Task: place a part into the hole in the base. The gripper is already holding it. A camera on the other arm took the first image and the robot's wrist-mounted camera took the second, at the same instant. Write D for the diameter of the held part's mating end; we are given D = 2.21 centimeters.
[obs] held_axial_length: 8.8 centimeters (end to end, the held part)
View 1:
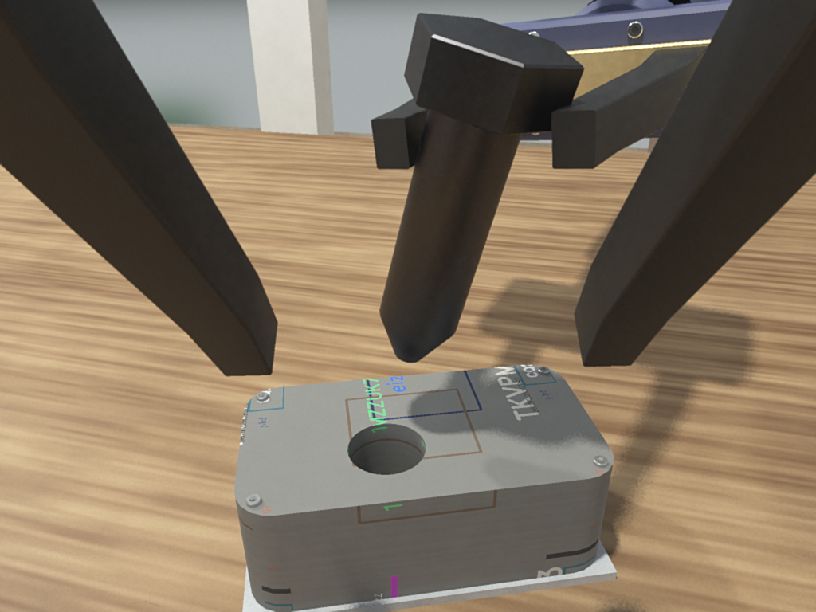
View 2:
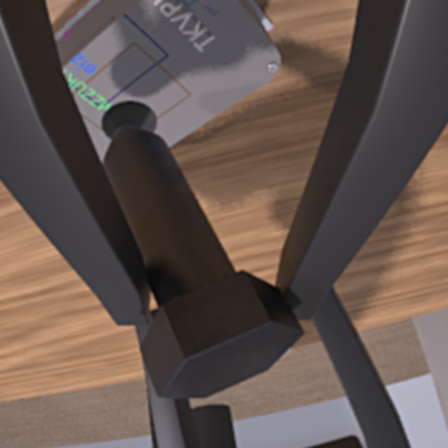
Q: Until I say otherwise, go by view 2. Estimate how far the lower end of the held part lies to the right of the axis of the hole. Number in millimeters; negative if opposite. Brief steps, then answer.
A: Leading end at [124, 134], hole at [129, 123]
Gap along the axis ≈ 24.2 mm
Pushed straight in, it lands at [124, 95]
Its miss has a component of 4.5 px to the left
Scale that way ≈ 2.56 px/mm
Offset = 4.5 / 2.56 = 1.8 mm
Answer: -1.8
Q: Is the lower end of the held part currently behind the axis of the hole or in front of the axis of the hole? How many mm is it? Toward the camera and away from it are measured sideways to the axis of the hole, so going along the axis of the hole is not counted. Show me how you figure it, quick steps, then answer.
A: View 2: leading end at [124, 134], hole at [129, 123]
View 1: leading end at [407, 353], hole at [386, 447]
Let g be the gap along the axis, d the offset away from view 2's camera, and s the offset to the right in view 2
s ≈ -1.8 mm
In view 2 it looks 4.0 mm out along the axis: 0.61 g + 0.79 d + 0.01 s = 4.0
In view 1 it looks 26.4 mm out along the axis: 0.77 g - 0.51 d - 0.38 s = 26.4
Solving: g = 24.3 mm, d = -13.7 mm
Answer: 13.7 mm in front
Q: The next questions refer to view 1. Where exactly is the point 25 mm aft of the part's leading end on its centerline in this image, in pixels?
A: [428, 282]
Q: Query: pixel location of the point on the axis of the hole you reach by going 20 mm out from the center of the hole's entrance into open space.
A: [385, 390]
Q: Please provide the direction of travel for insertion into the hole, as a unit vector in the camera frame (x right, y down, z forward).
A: [0.01, 0.89, 0.46]
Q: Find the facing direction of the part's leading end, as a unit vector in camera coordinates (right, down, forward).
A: [-0.22, 0.80, 0.56]
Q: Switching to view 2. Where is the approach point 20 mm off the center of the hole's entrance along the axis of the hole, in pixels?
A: [130, 156]
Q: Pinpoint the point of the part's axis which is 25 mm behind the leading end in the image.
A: [146, 182]
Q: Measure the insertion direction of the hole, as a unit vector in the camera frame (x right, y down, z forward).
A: [-0.13, -0.84, 0.53]
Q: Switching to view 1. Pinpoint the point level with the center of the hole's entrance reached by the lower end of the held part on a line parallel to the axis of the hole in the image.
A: [408, 421]
